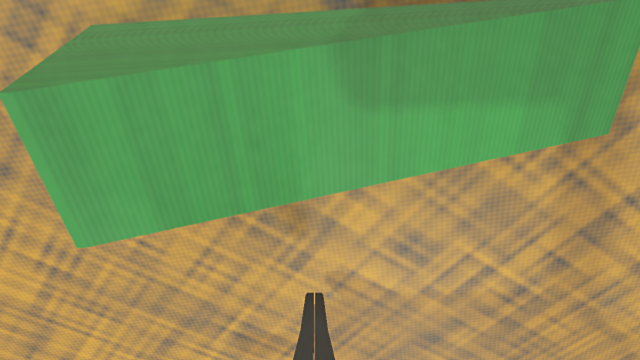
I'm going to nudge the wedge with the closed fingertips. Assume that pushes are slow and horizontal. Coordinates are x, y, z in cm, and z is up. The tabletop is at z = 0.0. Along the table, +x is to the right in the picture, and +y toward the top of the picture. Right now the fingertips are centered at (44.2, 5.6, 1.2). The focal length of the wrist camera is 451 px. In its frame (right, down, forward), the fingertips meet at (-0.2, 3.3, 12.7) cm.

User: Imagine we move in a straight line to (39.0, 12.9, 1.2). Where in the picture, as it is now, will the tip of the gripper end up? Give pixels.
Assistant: (35, 40)

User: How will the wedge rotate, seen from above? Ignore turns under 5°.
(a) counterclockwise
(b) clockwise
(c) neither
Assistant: b
